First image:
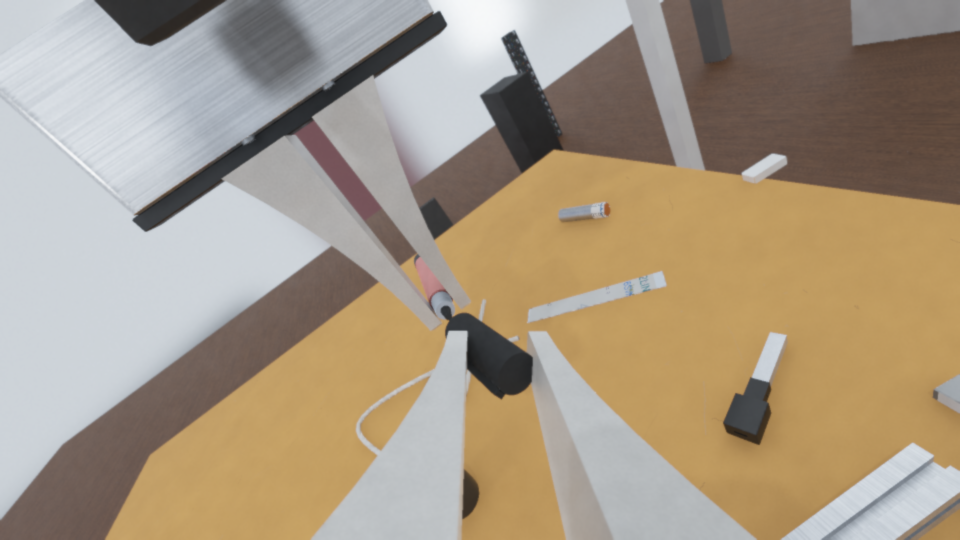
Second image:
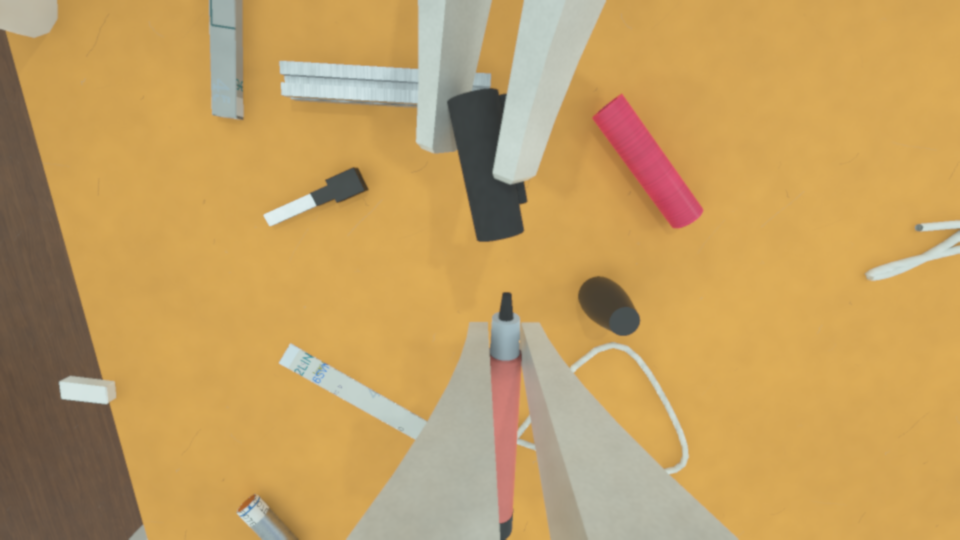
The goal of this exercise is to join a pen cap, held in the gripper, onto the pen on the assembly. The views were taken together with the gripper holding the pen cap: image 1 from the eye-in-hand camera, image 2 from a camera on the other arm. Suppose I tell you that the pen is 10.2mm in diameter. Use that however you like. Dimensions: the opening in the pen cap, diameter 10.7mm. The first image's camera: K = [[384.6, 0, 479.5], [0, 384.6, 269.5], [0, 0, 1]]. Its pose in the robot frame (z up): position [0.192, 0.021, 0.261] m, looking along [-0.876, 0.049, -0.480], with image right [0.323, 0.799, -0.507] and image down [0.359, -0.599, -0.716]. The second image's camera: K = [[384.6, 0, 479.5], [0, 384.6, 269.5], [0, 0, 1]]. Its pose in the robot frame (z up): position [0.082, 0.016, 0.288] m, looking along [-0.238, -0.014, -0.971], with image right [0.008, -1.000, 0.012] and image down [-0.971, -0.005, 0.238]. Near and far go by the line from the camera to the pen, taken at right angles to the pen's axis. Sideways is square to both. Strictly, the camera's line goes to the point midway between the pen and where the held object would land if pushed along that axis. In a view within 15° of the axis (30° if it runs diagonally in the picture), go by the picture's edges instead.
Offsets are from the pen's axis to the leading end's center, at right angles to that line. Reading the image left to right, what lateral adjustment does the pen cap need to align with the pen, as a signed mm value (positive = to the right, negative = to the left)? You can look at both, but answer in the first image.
-2.4 mm

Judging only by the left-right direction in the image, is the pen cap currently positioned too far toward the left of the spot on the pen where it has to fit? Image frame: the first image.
No

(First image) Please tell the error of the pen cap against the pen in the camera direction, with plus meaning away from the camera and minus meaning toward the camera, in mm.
-1.5 mm

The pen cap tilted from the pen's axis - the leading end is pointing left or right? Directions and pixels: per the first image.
Left

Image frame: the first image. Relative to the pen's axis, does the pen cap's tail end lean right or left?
Right
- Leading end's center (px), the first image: (461, 329)
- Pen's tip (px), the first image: (448, 317)
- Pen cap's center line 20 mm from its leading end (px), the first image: (486, 349)
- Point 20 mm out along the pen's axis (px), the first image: (457, 335)
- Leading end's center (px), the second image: (500, 236)
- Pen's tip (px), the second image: (506, 293)
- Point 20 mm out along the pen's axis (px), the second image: (509, 233)
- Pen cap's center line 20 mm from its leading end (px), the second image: (486, 167)
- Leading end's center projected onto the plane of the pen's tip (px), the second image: (498, 295)
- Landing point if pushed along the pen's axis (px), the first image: (452, 312)
